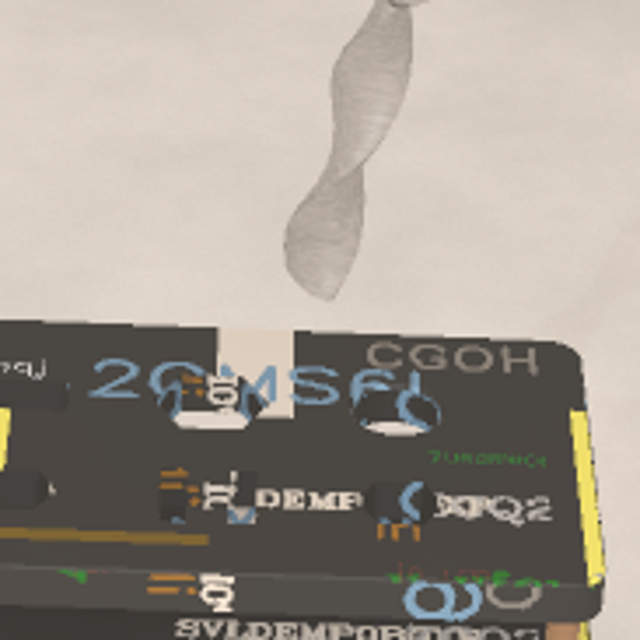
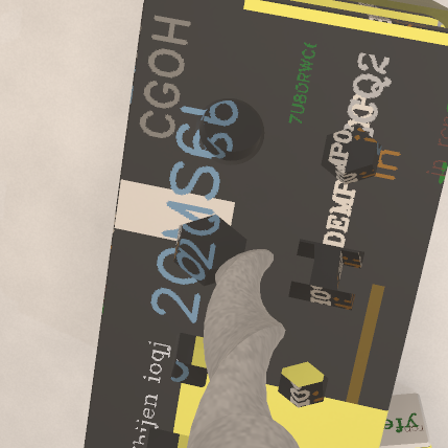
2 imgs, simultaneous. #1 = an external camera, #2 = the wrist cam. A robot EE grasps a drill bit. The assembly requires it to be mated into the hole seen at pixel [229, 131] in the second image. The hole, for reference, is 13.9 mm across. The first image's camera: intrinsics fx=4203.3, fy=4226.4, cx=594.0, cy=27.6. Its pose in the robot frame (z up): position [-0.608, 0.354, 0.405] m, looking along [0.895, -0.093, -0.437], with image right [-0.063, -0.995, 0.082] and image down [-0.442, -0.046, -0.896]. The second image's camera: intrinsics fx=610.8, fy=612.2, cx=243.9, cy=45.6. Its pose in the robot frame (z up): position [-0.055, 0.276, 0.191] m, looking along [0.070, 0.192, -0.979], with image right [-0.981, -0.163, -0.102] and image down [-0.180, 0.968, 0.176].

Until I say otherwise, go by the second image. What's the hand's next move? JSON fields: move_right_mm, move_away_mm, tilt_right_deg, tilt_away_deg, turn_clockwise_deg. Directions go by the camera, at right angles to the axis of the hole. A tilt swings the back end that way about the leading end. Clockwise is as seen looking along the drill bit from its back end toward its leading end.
{"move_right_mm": -10.0, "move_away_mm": -14.1, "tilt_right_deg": -3, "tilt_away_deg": 11, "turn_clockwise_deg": 0}
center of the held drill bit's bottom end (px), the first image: (309,280)
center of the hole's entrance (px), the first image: (396,408)
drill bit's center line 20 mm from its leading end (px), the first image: (342,170)
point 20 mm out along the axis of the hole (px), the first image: (404,296)
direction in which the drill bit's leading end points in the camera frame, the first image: [-0.28, 0.84, 0.47]
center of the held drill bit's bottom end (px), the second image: (244,267)
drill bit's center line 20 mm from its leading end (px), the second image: (244,316)
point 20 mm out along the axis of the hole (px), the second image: (216,165)
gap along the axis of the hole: 27.1 mm
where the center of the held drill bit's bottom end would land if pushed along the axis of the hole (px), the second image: (256,202)
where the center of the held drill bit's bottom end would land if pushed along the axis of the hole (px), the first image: (300,434)

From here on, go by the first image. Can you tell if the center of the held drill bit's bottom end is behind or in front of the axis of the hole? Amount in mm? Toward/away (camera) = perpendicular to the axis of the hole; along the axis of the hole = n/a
9.3 mm in front

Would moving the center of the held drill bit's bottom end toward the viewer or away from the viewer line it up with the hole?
away
